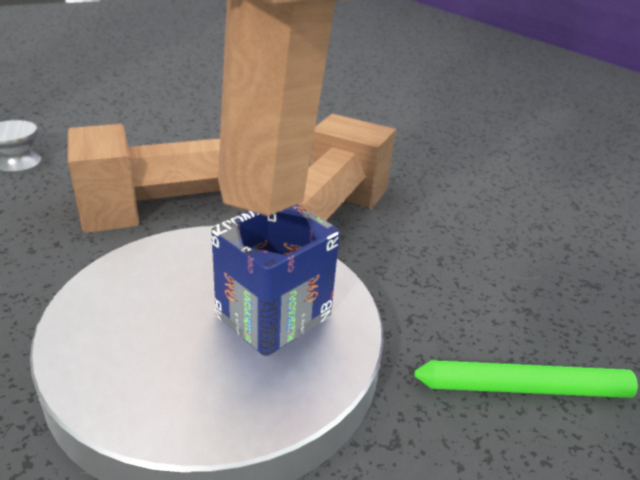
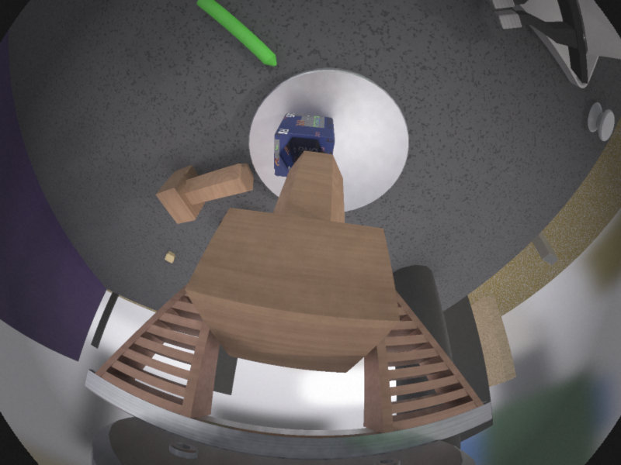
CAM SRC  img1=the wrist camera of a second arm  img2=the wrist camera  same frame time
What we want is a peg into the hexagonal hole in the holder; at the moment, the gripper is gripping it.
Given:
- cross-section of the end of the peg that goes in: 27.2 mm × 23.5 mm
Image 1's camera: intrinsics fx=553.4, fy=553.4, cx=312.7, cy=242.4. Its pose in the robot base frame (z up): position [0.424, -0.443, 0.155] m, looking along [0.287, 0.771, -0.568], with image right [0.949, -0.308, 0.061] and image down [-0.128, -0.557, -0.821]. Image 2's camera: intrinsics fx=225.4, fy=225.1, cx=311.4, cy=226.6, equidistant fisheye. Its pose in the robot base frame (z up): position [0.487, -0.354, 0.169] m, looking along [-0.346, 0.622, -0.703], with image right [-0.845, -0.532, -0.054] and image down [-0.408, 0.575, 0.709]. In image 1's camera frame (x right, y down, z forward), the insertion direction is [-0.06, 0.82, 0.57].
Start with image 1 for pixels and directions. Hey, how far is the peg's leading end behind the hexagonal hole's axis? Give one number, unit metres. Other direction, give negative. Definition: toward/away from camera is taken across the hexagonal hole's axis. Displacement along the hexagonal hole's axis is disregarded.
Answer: -0.0062
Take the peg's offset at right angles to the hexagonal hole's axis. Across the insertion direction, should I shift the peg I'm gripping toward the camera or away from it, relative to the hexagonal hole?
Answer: I should shift it away from the camera.
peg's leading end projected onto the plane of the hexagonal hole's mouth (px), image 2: [317, 157]
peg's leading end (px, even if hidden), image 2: [316, 173]
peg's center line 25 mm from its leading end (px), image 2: [311, 200]
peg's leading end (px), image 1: [259, 193]
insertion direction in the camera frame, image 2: [0.05, -0.71, 0.70]
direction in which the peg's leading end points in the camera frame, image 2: [0.09, -0.65, 0.75]
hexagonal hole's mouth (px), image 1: [276, 229]
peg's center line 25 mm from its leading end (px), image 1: [267, 115]
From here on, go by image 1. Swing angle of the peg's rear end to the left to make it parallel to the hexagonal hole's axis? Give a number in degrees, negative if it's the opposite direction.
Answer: 4.8
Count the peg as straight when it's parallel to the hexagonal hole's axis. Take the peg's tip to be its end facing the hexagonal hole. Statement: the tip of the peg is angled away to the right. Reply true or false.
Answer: false
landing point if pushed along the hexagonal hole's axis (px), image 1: [259, 239]
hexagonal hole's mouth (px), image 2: [302, 157]
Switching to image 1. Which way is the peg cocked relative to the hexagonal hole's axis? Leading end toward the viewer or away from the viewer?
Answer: away
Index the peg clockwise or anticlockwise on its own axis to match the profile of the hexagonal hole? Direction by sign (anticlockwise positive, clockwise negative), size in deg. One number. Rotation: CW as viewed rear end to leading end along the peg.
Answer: 0.0
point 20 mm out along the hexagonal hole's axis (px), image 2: [299, 176]
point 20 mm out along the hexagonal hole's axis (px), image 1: [277, 174]
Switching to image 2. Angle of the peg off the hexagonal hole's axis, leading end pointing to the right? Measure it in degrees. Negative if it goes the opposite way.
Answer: 2.6
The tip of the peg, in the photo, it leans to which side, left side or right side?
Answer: right
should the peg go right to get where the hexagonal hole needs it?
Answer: no
